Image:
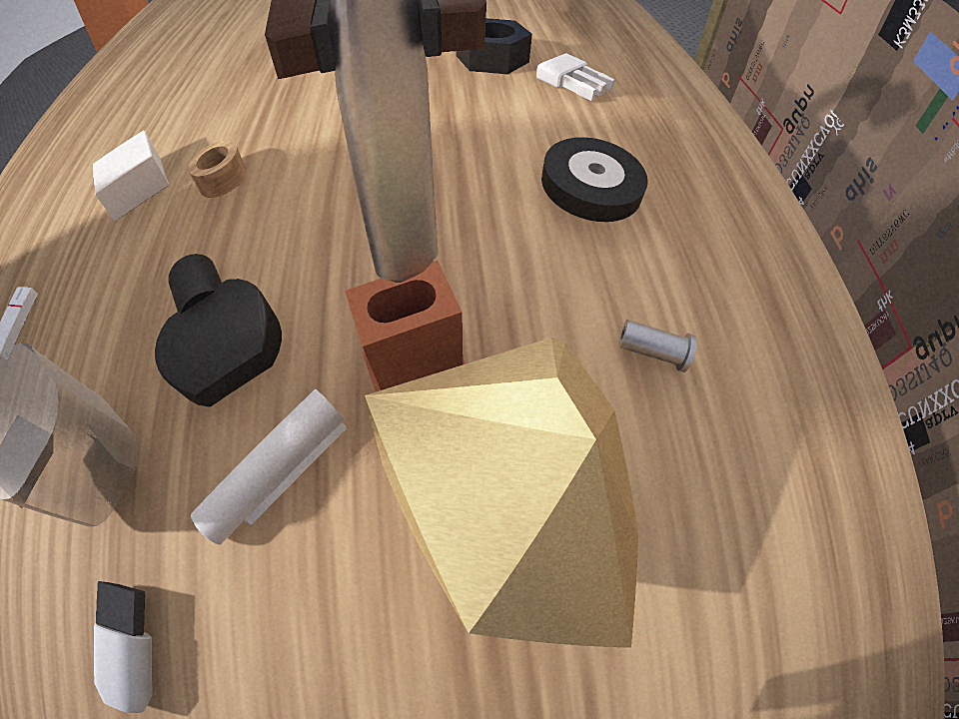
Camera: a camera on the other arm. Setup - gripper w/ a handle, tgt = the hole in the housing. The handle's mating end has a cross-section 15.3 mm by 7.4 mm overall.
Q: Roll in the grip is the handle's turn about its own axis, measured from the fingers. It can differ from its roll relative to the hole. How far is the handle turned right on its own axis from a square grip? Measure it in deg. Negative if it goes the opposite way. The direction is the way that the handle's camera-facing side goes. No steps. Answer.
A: 22.9

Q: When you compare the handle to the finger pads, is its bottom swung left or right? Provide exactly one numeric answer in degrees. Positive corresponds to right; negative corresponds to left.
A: -0.9

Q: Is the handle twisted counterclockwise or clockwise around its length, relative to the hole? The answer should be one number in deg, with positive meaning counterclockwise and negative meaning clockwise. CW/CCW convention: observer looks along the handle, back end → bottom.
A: 10.9

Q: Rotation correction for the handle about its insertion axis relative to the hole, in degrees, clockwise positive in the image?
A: +10.9

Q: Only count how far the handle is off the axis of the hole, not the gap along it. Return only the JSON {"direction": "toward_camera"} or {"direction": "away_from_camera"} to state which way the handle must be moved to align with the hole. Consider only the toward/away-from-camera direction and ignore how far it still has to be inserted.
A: {"direction": "toward_camera"}

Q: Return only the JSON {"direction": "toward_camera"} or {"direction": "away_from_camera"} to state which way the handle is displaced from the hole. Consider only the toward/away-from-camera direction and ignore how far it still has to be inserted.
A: {"direction": "away_from_camera"}

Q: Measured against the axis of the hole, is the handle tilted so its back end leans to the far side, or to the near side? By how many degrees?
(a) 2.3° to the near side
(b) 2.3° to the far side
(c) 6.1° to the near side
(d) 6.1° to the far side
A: b

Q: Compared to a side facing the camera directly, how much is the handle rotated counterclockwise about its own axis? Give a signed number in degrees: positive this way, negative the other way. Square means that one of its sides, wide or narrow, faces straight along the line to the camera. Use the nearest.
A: 21.9

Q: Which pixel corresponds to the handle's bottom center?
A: [408, 270]

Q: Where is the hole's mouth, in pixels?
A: [401, 300]

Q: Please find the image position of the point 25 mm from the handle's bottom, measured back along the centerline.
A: [396, 188]

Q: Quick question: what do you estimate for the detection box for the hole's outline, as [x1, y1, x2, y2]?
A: [367, 280, 435, 322]

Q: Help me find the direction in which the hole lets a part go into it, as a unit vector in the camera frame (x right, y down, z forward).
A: [-0.02, 0.45, 0.89]

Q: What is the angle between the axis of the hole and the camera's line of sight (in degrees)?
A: 34.7

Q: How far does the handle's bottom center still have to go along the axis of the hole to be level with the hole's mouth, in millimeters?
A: 10.5 mm

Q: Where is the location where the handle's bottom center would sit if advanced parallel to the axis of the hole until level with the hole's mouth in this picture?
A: [412, 296]

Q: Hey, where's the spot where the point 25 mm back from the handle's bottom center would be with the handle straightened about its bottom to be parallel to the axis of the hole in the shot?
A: [395, 192]
